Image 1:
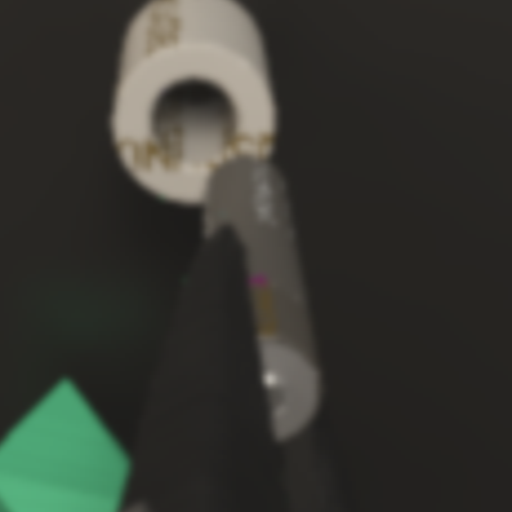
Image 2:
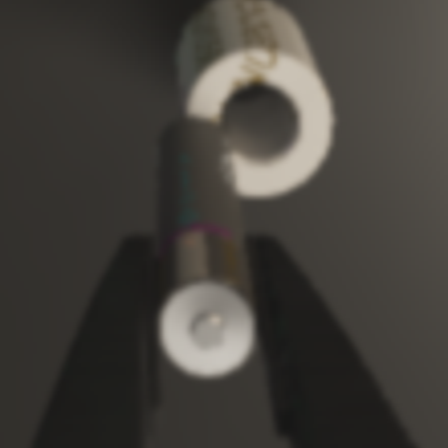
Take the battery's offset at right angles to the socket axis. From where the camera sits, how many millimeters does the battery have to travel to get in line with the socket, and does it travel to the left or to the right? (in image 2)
13 mm, to the right
